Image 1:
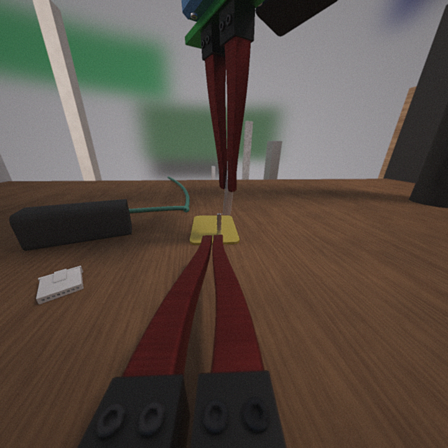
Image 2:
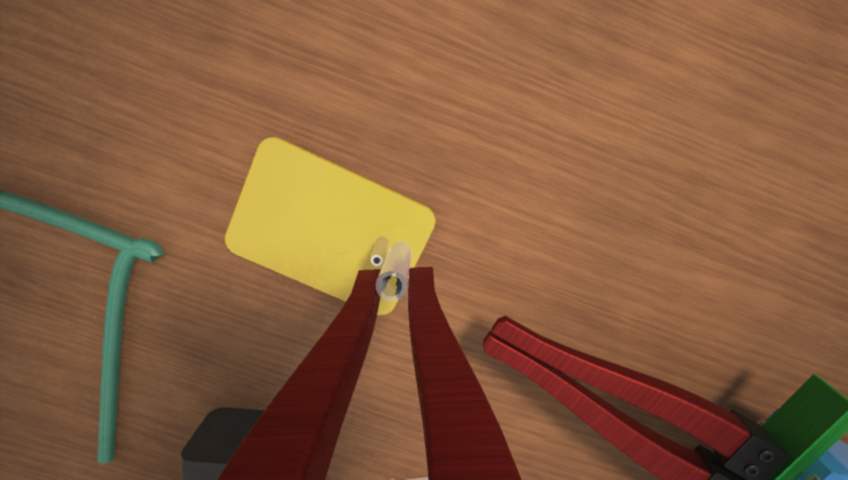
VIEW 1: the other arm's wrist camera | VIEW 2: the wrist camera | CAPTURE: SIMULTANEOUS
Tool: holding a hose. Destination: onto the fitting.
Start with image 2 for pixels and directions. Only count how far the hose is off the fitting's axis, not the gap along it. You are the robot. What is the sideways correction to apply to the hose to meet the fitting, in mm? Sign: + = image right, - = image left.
-7.9 mm
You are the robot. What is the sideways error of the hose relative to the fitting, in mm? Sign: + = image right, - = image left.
+7.9 mm
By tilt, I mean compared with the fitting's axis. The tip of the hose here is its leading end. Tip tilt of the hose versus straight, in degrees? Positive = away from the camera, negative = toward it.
+5°
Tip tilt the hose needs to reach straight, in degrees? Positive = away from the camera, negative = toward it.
-5°
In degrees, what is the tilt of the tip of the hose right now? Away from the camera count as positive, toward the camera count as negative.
+5°
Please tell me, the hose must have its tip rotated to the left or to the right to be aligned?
To the left.
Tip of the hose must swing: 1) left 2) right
1
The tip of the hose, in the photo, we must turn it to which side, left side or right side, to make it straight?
left
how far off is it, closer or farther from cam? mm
closer, 5.7 mm
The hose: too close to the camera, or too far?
Too close
